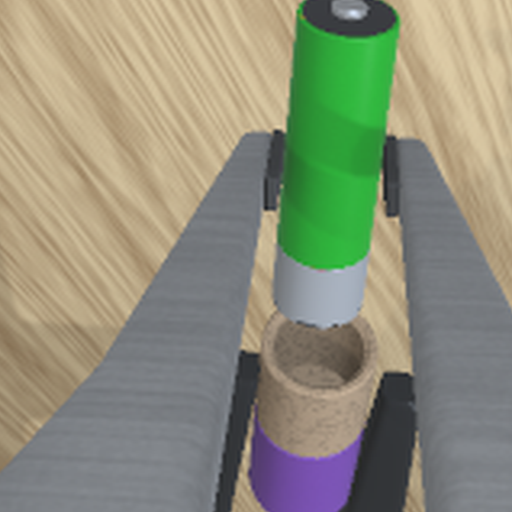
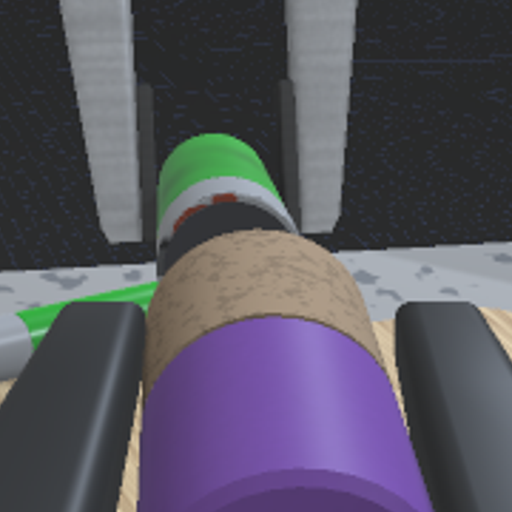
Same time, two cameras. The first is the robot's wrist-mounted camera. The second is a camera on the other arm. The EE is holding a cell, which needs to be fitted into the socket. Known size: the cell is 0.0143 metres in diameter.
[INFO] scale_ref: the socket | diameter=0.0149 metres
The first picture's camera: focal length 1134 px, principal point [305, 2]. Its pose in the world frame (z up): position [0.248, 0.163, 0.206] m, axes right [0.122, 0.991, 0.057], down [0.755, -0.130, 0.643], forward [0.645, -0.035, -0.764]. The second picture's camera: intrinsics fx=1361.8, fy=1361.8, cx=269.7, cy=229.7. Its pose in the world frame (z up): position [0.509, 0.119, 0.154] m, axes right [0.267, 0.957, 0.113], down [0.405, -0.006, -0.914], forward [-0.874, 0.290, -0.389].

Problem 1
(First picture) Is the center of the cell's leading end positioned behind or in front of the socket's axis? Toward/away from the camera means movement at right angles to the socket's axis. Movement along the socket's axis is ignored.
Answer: In front
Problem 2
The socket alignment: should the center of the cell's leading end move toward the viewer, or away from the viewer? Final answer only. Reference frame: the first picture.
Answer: Away
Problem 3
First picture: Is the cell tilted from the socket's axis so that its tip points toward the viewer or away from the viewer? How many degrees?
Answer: Toward, 10.2 degrees
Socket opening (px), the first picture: [320, 344]
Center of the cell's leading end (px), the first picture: [317, 297]
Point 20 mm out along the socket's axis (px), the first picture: [331, 263]
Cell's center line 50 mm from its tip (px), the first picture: [349, 12]
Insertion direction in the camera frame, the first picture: [-0.08, 0.79, 0.60]
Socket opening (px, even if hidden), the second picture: [256, 332]
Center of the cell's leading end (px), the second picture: [231, 268]
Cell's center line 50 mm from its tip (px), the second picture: [213, 187]
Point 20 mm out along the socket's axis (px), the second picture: [244, 247]
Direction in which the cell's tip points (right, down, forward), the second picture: [0.08, 0.18, -0.98]
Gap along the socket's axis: 12.6 mm
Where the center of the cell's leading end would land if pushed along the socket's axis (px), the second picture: [238, 325]
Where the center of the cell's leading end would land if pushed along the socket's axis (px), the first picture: [310, 347]
